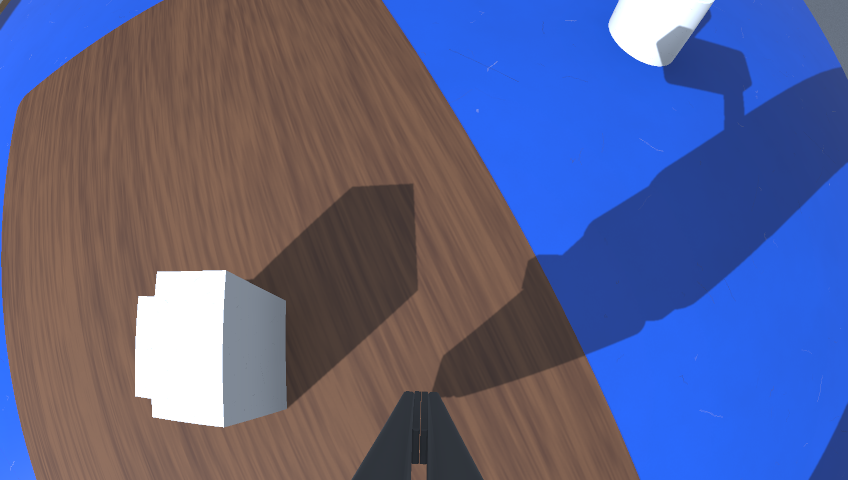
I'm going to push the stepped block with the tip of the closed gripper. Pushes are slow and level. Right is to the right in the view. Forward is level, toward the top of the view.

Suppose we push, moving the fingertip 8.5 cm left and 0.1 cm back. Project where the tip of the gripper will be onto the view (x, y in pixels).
(214, 395)

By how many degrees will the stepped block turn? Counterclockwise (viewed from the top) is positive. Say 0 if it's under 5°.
-48
